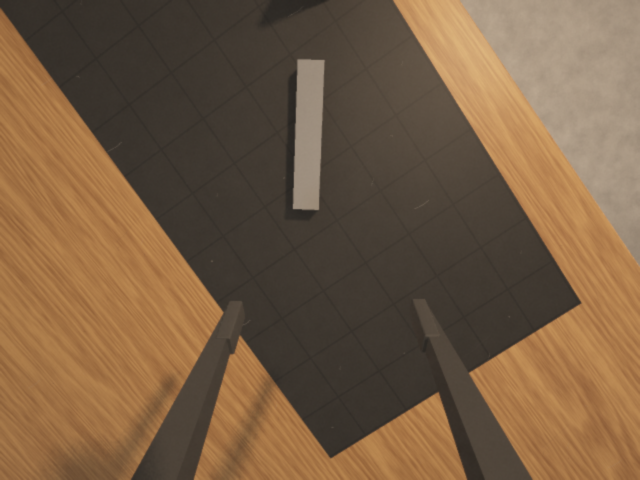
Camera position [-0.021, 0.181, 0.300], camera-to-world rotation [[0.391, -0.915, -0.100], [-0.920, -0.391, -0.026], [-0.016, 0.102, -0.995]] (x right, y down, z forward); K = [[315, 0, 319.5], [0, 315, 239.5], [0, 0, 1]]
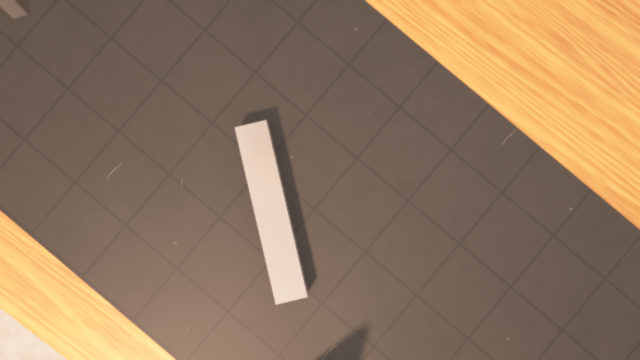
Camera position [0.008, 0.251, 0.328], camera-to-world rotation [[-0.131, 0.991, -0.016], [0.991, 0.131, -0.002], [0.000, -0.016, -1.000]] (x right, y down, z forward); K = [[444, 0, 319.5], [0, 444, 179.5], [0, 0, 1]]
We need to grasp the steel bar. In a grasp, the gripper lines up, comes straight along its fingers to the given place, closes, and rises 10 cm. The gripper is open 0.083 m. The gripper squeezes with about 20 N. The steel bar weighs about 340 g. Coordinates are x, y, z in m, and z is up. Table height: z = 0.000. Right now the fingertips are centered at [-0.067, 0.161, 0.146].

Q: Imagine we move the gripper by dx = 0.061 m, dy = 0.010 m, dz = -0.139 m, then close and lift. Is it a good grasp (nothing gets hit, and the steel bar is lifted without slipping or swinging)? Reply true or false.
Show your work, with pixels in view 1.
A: Open fingertips: [296, 196] and [387, 195]
Their height above the table: 0.008 m
Way in: a finger hits the steel bar at [293, 206].
Answer: false
